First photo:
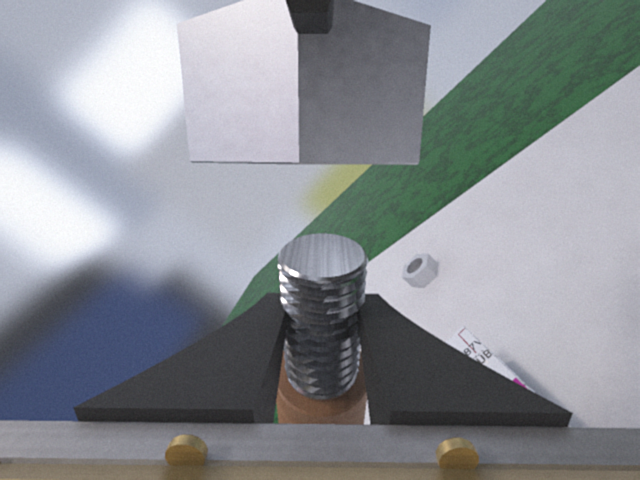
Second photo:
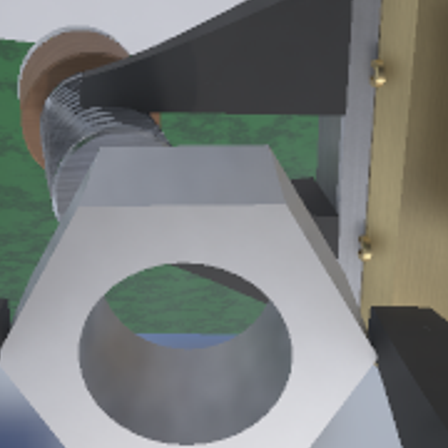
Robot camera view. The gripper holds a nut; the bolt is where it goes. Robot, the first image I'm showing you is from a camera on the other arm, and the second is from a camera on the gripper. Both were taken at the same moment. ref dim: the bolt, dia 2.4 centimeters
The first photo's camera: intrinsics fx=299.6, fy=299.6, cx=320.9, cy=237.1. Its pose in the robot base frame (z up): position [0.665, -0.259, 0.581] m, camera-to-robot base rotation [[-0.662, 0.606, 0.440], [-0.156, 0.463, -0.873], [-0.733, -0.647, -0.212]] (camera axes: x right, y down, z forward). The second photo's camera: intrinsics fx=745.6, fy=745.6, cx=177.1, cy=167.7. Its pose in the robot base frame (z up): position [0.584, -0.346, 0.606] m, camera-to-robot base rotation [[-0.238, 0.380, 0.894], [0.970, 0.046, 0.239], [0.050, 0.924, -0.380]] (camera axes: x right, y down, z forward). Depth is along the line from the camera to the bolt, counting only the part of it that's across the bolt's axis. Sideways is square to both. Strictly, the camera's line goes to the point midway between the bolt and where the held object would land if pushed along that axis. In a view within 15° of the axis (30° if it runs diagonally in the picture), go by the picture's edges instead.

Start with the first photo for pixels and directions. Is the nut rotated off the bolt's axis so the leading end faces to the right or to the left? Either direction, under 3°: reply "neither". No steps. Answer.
neither
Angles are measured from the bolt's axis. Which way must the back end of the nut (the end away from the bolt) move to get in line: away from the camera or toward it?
Toward it
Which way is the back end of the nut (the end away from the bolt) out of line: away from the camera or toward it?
Away from the camera
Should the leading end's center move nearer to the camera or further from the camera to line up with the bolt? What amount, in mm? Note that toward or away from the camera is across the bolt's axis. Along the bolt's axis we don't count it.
5.7 mm further
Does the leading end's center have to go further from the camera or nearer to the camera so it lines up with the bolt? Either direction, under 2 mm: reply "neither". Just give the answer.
further
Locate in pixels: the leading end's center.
(307, 163)
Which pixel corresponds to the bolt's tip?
(322, 252)
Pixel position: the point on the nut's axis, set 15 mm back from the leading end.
(307, 82)
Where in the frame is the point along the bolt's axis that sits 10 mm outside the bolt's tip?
(322, 217)
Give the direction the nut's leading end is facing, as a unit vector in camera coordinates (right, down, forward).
[-0.01, 0.97, 0.25]
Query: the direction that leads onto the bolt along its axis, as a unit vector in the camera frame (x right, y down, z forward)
[0.00, 0.88, 0.47]
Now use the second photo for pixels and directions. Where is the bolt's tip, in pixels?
(120, 194)
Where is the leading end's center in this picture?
(187, 274)
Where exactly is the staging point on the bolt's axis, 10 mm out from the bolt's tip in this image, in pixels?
(129, 217)
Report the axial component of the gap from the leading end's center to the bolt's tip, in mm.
24.7
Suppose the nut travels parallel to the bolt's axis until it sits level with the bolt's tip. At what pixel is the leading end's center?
(155, 207)
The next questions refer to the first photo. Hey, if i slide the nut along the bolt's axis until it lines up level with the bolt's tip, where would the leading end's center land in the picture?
(309, 264)
